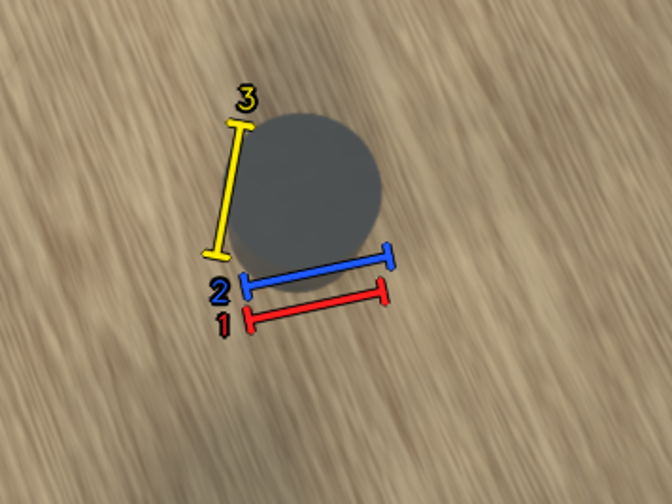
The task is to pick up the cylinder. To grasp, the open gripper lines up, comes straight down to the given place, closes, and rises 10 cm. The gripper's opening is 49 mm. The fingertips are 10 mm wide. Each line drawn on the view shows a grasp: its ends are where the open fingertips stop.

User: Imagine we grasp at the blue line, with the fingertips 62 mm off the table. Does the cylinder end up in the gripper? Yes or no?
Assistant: No
